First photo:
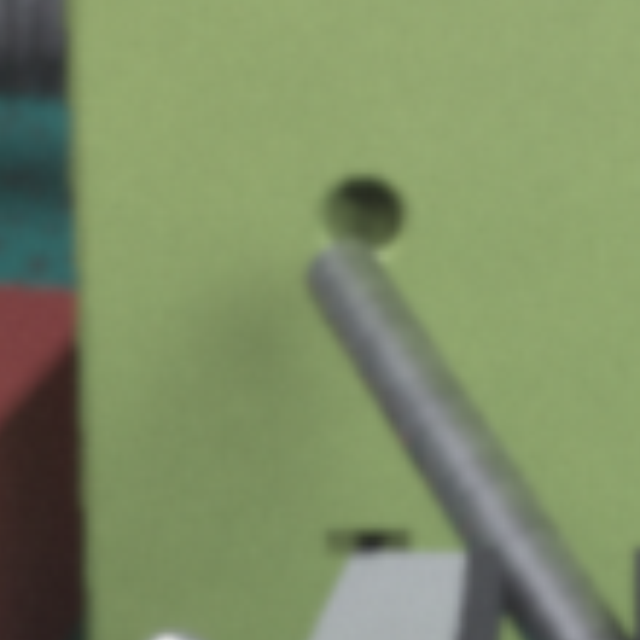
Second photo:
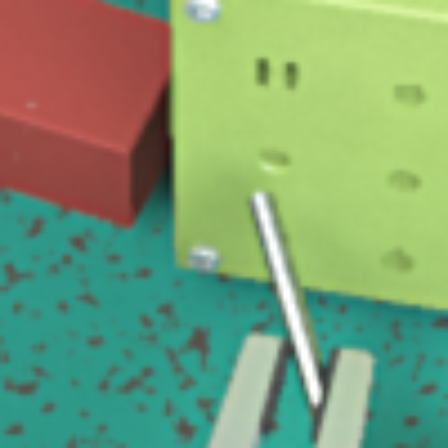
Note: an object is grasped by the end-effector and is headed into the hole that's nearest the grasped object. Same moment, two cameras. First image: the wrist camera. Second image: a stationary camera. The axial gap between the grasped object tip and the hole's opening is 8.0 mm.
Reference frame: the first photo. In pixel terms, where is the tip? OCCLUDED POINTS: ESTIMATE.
[340, 272]
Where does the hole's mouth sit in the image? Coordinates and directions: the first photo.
[362, 220]
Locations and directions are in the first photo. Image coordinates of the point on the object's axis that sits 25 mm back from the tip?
[527, 564]
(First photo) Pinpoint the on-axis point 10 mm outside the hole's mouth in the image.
[349, 282]
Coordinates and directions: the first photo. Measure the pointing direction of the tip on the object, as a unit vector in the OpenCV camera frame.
[-0.44, -0.41, 0.80]
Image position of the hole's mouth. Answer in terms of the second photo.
[274, 161]
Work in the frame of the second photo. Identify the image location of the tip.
[261, 198]
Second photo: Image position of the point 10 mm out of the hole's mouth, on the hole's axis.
[263, 207]
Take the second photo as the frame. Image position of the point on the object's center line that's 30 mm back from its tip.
[309, 365]
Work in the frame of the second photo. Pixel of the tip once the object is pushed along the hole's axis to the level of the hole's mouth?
[270, 161]
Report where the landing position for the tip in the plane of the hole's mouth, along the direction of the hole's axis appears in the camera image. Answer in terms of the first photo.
[351, 223]
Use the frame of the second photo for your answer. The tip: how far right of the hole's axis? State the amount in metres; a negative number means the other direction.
-0.0006
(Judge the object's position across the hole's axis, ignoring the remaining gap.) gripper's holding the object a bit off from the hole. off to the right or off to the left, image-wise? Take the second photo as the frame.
to the left
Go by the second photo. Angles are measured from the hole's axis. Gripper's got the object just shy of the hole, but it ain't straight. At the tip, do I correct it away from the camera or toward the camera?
Away
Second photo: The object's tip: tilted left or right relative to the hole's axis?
left
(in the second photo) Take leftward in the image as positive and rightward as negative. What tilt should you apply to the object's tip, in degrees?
-28.0°
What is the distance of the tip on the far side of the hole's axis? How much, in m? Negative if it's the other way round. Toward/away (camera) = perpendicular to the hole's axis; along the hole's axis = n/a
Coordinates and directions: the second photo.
0.0003
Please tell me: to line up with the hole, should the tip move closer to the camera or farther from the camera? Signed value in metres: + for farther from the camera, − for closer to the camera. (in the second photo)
-0.0003
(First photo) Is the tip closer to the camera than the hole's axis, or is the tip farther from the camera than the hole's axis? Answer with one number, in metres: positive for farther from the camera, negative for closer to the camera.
0.0003
